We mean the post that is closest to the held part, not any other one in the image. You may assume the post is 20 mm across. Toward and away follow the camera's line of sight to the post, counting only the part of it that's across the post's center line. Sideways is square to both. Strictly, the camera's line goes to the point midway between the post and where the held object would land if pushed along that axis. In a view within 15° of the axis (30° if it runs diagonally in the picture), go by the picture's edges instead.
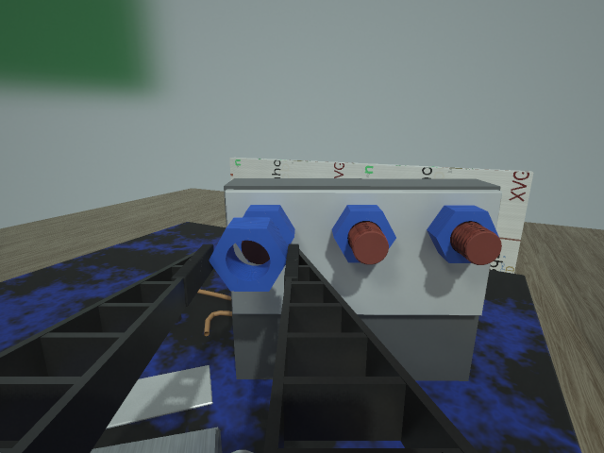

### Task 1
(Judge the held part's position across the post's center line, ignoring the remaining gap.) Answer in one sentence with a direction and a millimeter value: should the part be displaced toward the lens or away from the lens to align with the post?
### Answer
It should be displaced 2.4 mm away from the lens.
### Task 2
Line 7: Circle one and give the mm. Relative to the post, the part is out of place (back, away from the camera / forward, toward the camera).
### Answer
Forward, toward the camera, 2.4 mm
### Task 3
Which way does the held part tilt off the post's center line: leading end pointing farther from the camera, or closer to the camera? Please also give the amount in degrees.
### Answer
3° closer
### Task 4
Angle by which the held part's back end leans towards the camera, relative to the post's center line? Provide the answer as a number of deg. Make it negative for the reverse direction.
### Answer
-3
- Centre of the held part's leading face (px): (253, 247)
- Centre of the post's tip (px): (258, 248)
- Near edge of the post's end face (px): (264, 233)
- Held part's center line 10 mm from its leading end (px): (250, 255)
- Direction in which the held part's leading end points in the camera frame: [0.02, -0.32, 0.95]
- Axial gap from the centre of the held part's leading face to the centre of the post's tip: 7.6 mm
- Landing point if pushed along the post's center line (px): (255, 242)
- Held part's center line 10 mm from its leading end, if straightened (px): (250, 254)
